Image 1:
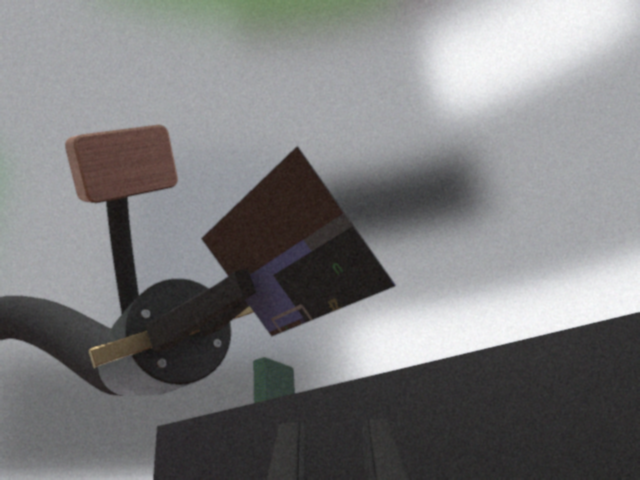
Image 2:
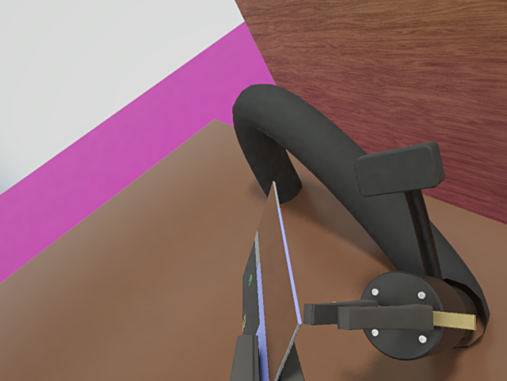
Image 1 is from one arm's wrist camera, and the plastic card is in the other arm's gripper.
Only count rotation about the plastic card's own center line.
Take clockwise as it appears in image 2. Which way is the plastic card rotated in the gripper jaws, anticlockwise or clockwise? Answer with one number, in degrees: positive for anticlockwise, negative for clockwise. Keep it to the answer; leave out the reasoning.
-18

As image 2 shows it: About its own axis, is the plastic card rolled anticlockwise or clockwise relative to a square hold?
clockwise

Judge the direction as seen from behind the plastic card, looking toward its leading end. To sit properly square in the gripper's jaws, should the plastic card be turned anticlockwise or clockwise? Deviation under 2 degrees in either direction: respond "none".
anticlockwise

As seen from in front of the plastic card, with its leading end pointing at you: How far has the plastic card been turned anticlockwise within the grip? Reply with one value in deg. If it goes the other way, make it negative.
18
